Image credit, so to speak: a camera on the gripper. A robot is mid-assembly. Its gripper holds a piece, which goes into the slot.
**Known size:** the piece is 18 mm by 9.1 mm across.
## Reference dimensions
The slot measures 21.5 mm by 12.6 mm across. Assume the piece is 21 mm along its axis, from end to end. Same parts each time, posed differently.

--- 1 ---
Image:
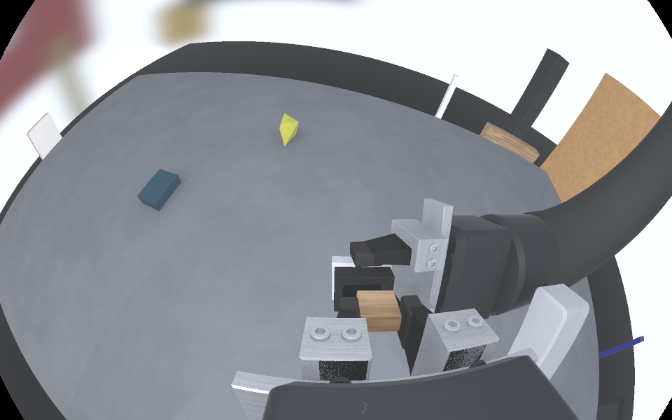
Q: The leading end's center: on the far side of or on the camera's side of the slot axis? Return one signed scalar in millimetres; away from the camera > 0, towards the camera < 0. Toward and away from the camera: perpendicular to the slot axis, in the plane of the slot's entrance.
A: 1.6
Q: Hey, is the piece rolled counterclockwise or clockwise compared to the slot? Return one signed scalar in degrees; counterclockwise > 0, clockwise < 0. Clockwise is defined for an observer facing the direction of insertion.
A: 0
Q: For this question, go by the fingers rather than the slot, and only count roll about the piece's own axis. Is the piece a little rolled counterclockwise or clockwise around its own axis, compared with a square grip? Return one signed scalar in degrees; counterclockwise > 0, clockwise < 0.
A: 0
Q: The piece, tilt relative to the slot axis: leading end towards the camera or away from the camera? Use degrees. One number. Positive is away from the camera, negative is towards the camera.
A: 1
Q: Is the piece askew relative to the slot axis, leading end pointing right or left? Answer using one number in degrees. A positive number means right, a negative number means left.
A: 2
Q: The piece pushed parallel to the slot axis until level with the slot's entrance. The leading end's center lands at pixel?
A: (374, 296)
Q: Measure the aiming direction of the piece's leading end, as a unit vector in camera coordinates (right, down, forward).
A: [0.03, -0.23, 0.97]
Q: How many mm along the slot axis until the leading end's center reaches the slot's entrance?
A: 1.8 mm

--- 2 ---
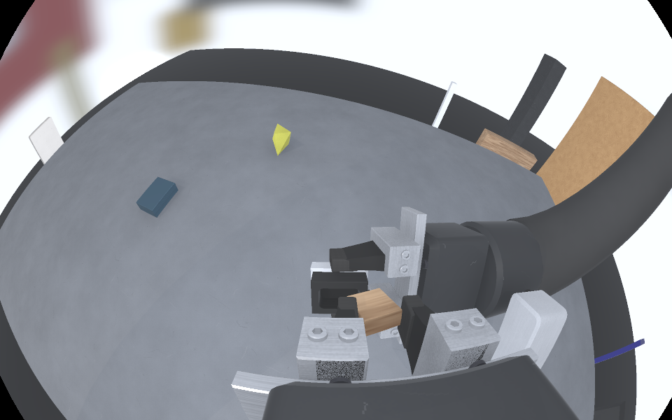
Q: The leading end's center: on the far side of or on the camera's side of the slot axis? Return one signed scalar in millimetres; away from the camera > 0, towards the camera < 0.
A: -3.4
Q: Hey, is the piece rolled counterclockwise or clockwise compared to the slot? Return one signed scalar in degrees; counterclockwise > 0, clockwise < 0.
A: 5
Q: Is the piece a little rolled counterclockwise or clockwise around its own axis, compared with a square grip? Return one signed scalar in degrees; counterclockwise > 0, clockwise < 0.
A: 5
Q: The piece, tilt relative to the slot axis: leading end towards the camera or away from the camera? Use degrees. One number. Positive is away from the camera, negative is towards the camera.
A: -2
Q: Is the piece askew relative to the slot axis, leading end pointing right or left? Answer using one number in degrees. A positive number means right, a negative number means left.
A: -18
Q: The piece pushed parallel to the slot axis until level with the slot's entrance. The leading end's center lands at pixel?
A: (362, 291)
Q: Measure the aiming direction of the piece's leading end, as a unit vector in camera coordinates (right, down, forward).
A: [-0.33, -0.20, 0.92]
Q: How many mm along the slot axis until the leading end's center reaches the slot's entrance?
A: 8.3 mm

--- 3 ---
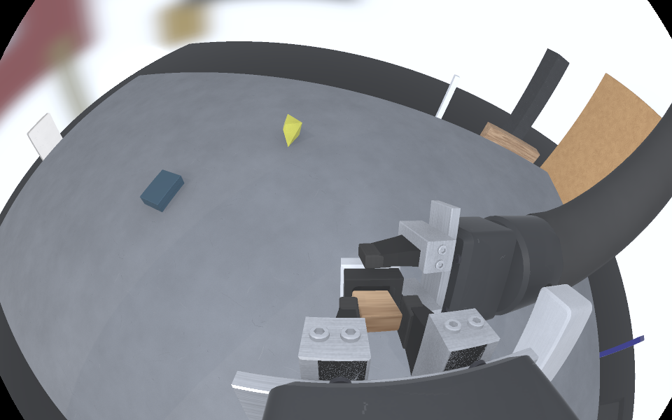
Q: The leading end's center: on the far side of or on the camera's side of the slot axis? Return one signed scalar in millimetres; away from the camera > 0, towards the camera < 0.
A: -1.2
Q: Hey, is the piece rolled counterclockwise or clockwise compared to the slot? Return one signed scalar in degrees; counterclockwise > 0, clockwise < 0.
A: -5
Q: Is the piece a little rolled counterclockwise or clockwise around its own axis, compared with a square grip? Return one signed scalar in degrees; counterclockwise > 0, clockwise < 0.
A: -5
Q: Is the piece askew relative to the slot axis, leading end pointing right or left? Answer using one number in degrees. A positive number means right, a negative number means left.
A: -7
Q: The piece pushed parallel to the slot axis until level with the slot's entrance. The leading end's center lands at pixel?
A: (369, 296)
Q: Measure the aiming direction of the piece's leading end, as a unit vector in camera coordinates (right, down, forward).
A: [-0.13, -0.23, 0.96]
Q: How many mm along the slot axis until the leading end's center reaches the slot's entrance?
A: 2.1 mm

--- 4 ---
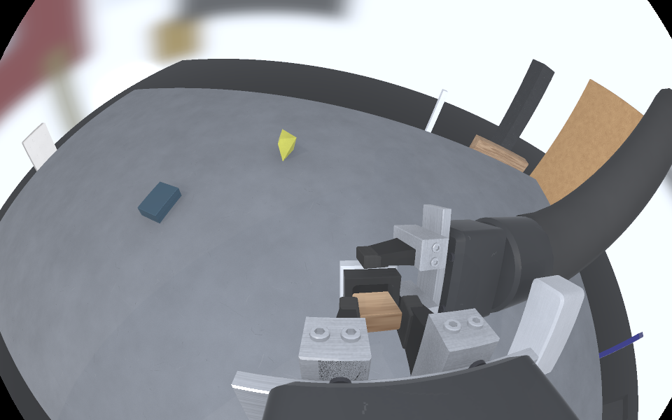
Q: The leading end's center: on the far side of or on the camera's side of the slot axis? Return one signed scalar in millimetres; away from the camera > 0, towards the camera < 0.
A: -1.6
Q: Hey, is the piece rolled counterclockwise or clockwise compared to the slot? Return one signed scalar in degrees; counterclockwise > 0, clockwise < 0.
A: -1
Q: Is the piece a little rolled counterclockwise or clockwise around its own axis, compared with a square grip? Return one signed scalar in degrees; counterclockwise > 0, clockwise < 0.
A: 0
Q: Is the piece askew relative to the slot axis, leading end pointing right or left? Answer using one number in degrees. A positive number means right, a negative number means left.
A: -3
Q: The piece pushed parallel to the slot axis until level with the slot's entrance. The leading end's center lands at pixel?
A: (368, 294)
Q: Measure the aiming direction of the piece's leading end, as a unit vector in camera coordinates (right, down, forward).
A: [-0.10, -0.15, 0.98]
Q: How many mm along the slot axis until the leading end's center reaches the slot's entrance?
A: 6.7 mm

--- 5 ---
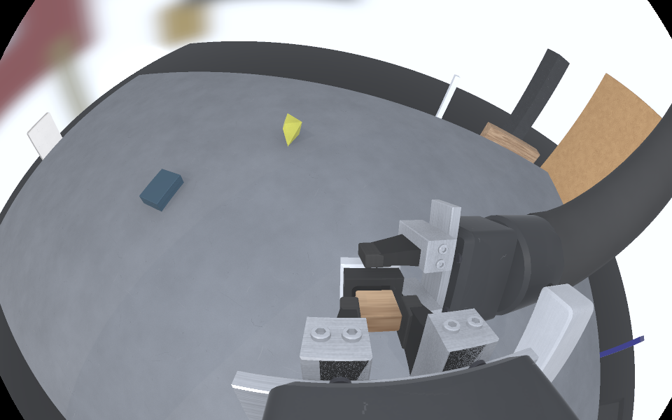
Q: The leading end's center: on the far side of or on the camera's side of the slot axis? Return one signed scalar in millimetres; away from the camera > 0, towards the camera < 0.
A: 0.0
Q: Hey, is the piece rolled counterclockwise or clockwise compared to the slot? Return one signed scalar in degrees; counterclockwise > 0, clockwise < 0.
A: 0
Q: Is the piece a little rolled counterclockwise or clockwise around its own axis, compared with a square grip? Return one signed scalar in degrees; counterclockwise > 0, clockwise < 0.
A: 0
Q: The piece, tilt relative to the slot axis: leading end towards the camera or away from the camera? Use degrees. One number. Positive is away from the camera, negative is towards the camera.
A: 0
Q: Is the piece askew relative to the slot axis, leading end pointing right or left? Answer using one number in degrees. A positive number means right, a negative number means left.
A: 0
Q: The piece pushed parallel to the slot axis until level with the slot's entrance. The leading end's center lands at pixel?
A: (373, 296)
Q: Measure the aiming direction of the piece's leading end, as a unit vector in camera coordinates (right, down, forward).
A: [-0.01, -0.23, 0.97]
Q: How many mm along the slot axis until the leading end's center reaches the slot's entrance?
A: 1.1 mm

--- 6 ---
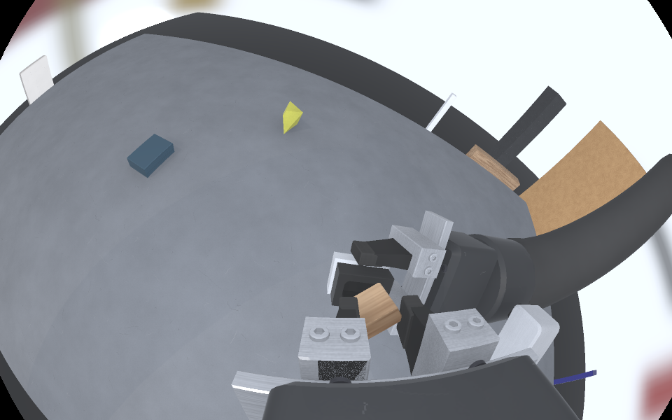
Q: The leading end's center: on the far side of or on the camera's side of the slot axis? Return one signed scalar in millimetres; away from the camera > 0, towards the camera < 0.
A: -2.3
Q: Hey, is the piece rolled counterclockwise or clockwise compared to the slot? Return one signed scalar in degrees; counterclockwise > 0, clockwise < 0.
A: 39
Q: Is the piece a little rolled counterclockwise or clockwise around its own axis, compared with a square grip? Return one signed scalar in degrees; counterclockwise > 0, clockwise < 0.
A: 28
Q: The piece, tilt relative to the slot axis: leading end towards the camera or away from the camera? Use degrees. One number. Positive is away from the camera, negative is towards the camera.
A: -4
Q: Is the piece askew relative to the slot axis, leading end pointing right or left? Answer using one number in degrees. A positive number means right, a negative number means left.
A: -7
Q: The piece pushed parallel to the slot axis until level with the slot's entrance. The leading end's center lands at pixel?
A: (363, 289)
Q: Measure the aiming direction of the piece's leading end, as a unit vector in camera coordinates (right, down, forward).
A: [-0.23, -0.28, 0.93]
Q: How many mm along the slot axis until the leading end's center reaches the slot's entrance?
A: 7.5 mm

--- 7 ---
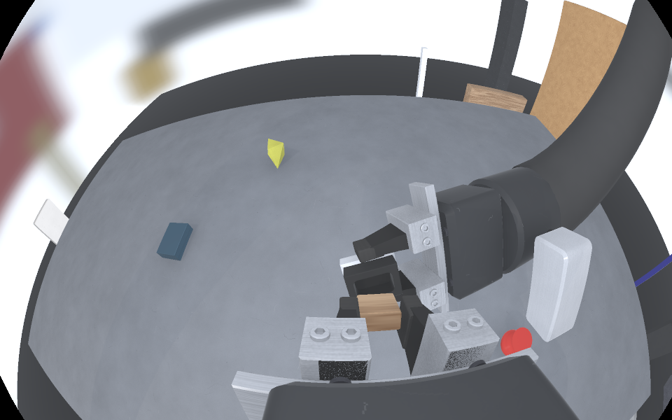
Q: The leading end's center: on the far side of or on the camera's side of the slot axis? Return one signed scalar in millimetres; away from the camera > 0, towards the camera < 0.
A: 0.7
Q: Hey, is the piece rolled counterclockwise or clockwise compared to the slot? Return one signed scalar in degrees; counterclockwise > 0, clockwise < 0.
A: -13
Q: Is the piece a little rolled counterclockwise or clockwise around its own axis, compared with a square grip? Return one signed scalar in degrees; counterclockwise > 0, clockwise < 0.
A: 4
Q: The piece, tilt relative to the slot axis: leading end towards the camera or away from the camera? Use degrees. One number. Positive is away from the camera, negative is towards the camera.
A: 10
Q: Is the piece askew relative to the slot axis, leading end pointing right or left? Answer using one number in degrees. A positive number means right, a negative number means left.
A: 0
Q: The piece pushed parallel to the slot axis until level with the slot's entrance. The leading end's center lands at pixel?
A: (371, 288)
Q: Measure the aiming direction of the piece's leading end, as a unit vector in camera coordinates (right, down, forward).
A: [0.04, -0.07, 1.00]
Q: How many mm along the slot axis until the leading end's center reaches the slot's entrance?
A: 13.8 mm

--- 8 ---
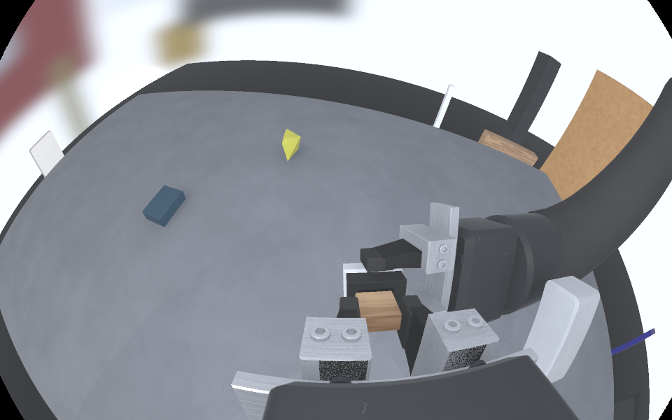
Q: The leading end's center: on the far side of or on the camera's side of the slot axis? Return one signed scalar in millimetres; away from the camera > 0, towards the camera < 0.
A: -1.0
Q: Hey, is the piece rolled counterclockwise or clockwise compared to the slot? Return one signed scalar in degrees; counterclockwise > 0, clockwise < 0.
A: 0
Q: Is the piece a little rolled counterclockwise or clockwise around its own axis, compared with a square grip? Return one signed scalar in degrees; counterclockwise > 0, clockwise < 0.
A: 2
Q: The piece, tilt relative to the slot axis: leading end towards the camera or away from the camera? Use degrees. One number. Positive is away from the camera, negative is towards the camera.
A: 0
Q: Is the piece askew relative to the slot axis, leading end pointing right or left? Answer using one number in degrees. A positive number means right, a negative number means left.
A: 0
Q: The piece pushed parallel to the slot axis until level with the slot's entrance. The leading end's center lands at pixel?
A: (373, 299)
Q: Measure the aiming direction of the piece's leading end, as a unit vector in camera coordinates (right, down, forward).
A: [-0.01, -0.17, 0.99]
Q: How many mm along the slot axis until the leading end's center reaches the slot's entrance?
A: 0.2 mm
